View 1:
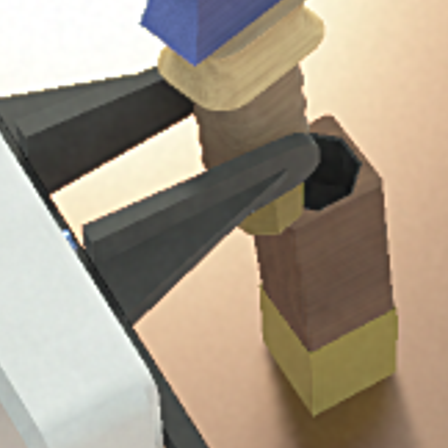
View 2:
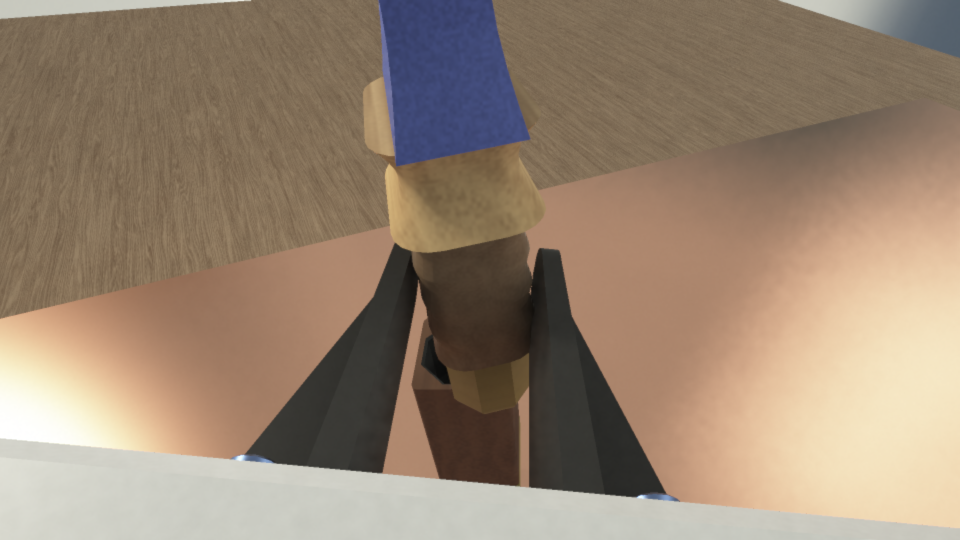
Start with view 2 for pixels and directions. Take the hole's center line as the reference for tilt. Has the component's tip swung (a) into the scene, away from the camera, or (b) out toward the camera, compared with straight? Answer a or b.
b
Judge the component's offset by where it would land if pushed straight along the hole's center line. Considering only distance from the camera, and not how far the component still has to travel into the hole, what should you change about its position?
Move it farther from the camera
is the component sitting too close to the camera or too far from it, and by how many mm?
too close to the camera, 16.9 mm
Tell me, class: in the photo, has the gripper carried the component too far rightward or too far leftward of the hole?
It has carried it too far rightward.
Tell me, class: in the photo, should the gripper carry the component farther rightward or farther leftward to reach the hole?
It should carry it farther leftward.
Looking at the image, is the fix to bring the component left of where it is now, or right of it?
The fix is to bring it left.
